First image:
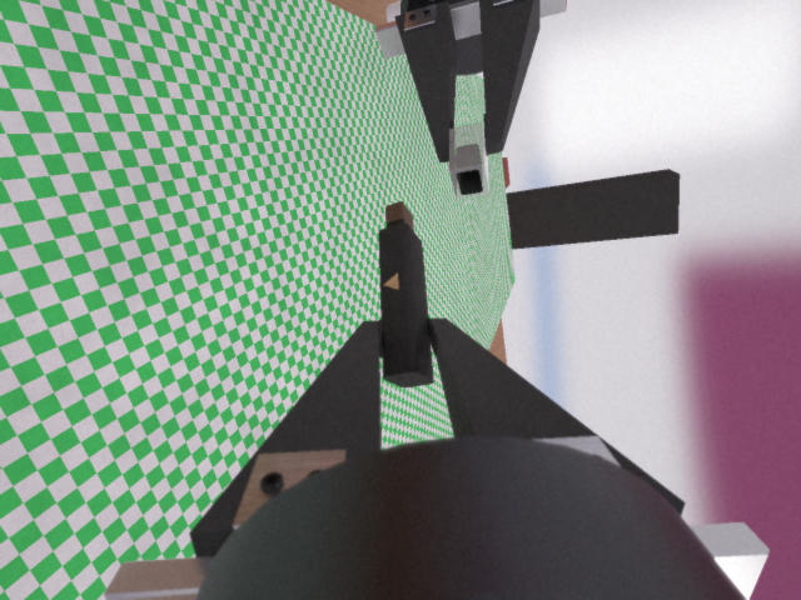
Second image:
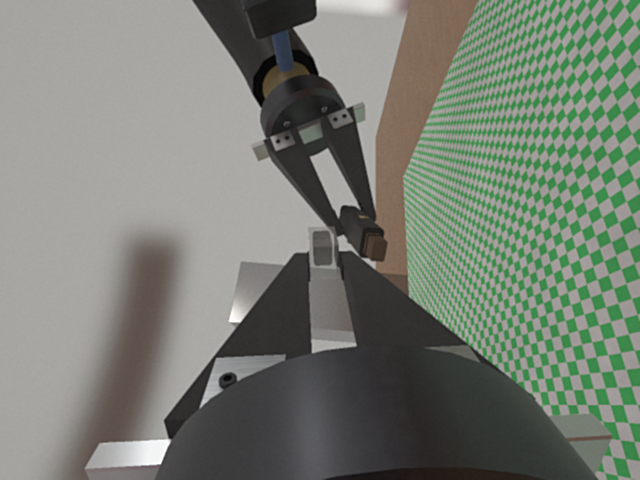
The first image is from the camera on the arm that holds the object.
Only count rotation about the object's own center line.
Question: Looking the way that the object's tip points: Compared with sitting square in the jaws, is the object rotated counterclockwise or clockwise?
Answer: Counterclockwise
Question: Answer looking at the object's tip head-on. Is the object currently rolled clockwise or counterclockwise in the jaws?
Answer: Clockwise
